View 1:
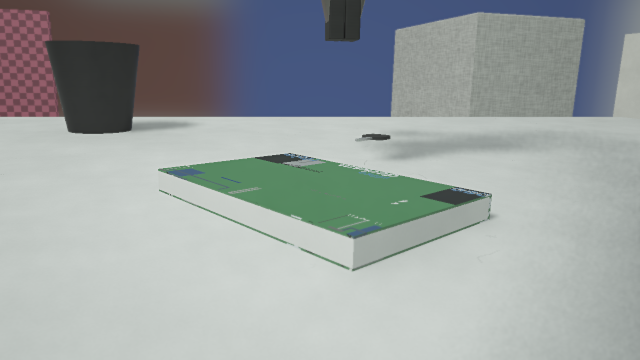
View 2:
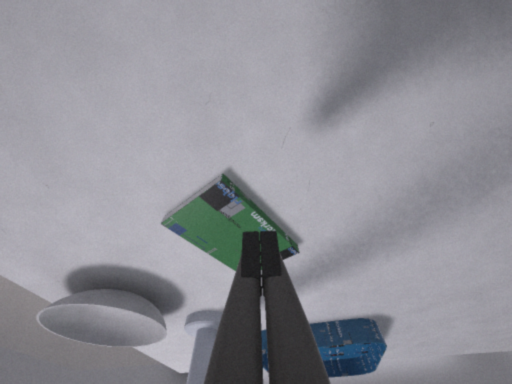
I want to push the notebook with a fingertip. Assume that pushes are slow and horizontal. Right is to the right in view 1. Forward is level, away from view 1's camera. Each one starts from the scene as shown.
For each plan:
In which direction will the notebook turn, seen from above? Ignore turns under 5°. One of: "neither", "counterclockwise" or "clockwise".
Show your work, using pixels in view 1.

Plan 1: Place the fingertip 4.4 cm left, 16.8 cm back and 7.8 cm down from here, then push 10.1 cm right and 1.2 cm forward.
Center of mass: (310, 192)
Path: (220, 251) to (520, 245)
Looking along the push, its line passes 7.7 cm right of the center of mass.
Pushing on the right turns it counterclockwise.
Answer: counterclockwise

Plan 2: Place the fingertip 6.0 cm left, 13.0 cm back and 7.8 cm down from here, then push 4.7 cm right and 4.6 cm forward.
Center of mass: (310, 192)
Path: (199, 216) to (317, 191)
The line of the push goes through the center of mass.
That leaves almost no lever to turn it.
Answer: neither

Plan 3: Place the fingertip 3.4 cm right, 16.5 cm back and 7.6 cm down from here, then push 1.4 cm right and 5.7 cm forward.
Center of mass: (310, 192)
Path: (462, 248) to (456, 203)
Looking along the push, its line passes 6.8 cm right of the center of mass.
Pushing on the right turns it counterclockwise.
Answer: counterclockwise

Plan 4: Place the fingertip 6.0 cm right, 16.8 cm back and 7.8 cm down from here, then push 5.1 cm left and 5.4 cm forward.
Center of mass: (310, 192)
Path: (542, 259) to (367, 209)
Looking along the push, its line passes 0.1 cm right of the center of mass.
That leaves almost no lever to turn it.
Answer: neither

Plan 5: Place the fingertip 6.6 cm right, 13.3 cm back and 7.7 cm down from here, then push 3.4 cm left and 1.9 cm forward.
Center of mass: (310, 192)
Path: (519, 224) to (422, 209)
The line of the push goes through the center of mass.
That leaves almost no lever to turn it.
Answer: neither

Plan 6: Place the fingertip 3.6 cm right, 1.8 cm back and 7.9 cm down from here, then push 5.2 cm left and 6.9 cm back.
Center of mass: (310, 192)
Path: (396, 170) to (311, 195)
The line of the push goes through the center of mass.
That leaves almost no lever to turn it.
Answer: neither
